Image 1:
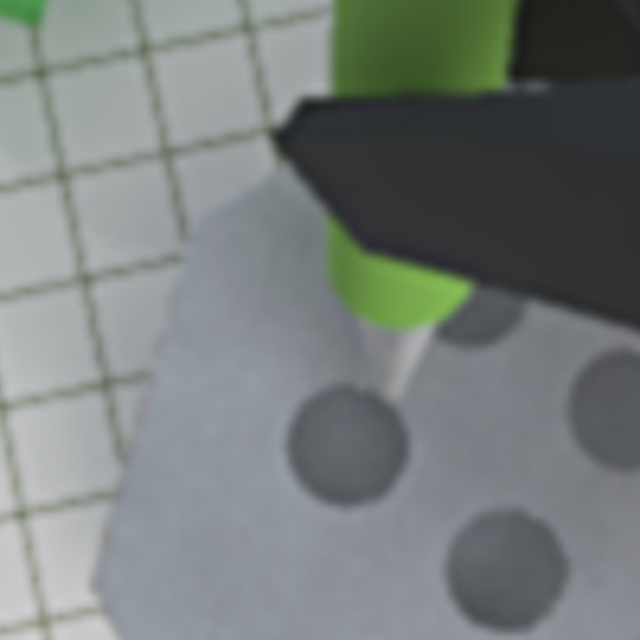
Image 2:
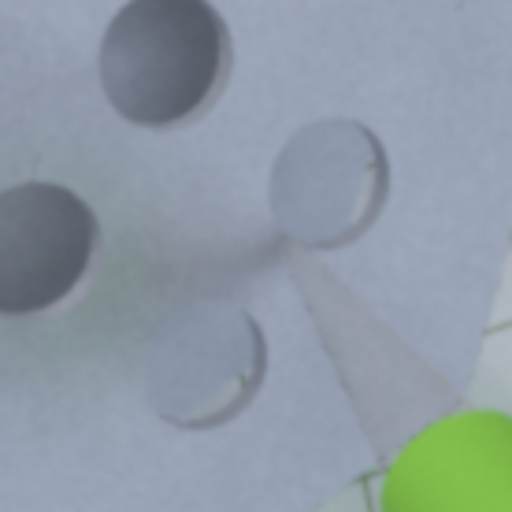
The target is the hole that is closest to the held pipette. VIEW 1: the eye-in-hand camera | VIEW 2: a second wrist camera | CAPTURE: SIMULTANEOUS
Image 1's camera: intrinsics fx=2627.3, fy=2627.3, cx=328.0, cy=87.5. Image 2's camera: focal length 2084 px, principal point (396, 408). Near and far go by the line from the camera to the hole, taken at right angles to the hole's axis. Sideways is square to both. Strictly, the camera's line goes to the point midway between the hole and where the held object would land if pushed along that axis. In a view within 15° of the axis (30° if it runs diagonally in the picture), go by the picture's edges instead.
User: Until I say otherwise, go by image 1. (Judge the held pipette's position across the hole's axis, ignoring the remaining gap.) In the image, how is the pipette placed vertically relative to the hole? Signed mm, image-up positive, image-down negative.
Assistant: +5 mm
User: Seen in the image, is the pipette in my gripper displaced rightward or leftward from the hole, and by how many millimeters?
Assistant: Rightward, 4 mm
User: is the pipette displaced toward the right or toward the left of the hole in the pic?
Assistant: toward the right
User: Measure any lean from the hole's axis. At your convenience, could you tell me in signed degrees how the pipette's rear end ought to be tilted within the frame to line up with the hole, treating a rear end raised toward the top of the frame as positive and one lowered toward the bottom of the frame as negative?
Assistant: -20°
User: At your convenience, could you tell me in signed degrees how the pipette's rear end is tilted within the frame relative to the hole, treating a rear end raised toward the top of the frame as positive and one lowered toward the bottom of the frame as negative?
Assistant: +20°
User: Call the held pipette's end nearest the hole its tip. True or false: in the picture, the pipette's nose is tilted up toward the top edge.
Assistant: False
